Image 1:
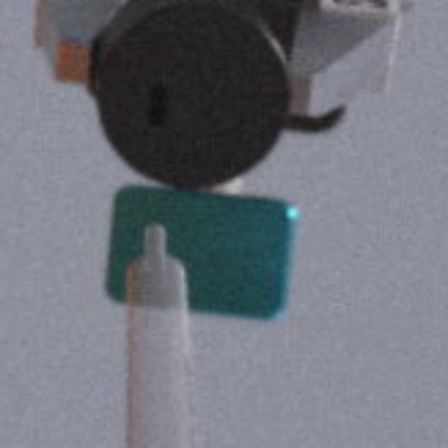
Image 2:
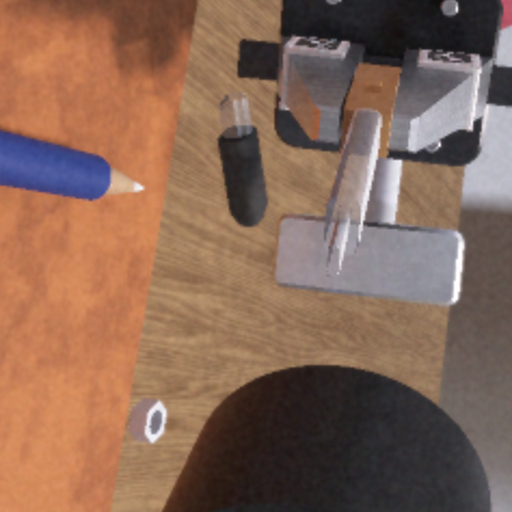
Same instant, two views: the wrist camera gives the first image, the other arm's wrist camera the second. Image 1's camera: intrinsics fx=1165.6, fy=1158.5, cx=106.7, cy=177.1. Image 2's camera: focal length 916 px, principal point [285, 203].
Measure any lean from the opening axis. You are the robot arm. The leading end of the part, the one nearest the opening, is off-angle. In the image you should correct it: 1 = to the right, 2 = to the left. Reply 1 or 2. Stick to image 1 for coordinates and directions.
2
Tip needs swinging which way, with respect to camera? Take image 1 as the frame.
Away from the camera.
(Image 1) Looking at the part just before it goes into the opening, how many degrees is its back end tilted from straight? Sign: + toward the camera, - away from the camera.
-8.3°
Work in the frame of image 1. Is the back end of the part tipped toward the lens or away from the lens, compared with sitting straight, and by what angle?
Away from the lens, 8.3°
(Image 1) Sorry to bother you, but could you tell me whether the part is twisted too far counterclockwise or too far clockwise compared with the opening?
Counterclockwise
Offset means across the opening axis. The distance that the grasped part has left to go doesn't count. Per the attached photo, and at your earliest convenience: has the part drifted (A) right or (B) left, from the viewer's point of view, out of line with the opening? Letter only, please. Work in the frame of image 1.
B
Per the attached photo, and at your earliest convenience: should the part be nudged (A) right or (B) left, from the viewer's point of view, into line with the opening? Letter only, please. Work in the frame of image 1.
A
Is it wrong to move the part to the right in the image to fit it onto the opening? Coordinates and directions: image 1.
No
